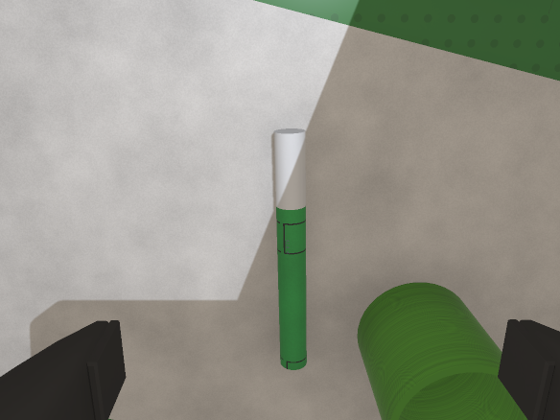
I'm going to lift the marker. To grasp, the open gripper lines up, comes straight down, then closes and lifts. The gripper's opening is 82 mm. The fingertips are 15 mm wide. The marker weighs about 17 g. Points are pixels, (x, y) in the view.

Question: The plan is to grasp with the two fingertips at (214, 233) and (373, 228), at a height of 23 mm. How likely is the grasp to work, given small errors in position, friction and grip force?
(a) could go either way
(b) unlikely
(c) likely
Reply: b
